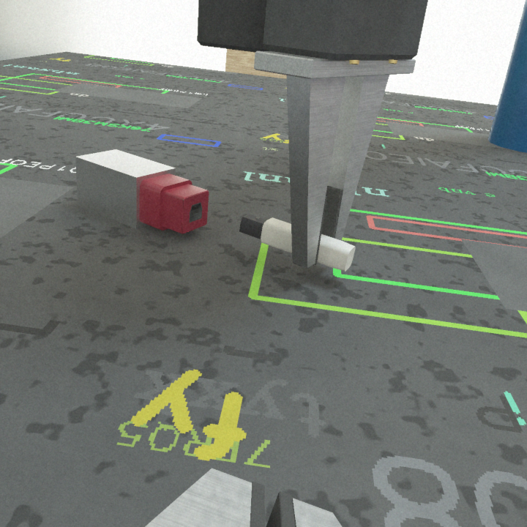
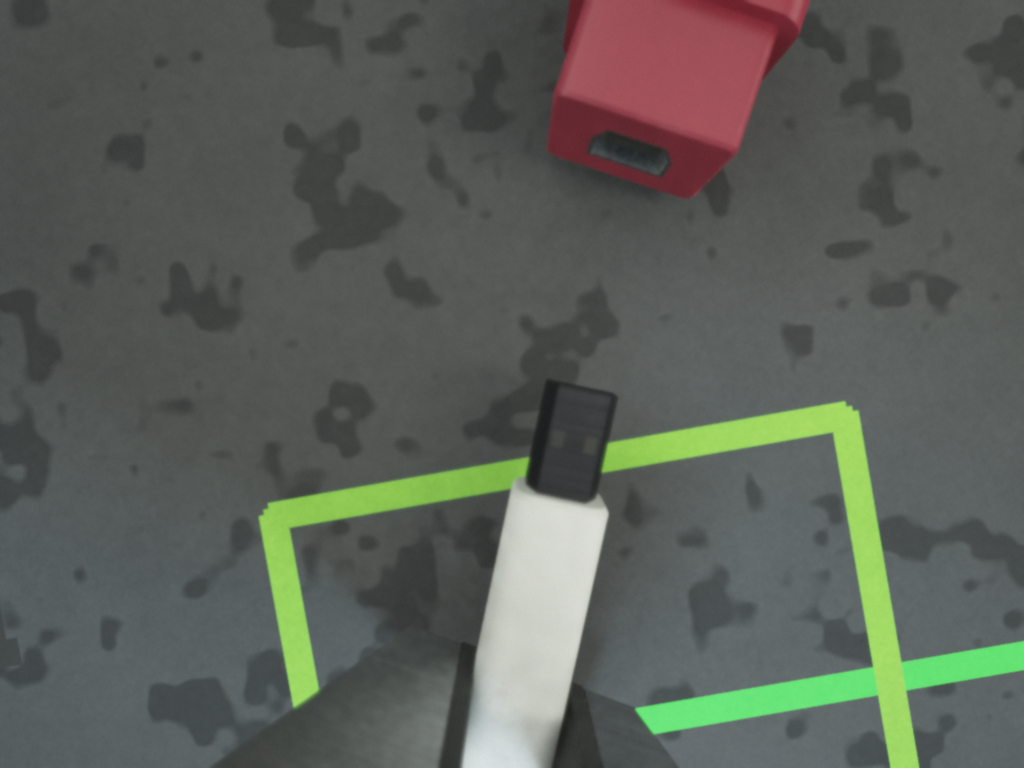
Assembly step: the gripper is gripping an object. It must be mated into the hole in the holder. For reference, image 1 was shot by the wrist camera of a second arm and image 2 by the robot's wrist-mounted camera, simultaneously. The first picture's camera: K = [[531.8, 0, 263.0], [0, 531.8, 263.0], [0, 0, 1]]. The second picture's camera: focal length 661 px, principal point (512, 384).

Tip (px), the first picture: (244, 222)
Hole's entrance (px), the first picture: (195, 212)
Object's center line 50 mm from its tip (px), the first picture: (342, 256)
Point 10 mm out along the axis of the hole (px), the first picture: (211, 217)
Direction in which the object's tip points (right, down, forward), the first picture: [-0.88, -0.33, 0.35]
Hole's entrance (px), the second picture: (630, 152)
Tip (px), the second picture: (582, 387)
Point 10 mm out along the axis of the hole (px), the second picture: (602, 236)
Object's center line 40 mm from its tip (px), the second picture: (508, 727)
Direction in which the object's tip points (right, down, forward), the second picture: [0.21, -0.98, -0.06]
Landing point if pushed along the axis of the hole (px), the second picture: (659, 155)
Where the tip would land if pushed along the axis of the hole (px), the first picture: (200, 206)

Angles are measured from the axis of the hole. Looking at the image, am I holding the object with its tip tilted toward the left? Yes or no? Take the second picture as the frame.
Yes

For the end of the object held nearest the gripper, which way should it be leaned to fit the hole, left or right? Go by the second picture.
left

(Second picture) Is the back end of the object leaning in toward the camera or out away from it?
away

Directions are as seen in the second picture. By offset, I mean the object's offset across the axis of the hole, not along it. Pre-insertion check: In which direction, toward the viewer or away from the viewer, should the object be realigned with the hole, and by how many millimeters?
Away from the viewer, 2 mm

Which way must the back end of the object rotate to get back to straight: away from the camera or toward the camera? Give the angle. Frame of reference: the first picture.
Toward the camera, 7°

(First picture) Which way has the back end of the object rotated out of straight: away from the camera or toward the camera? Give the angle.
Away from the camera, 7°
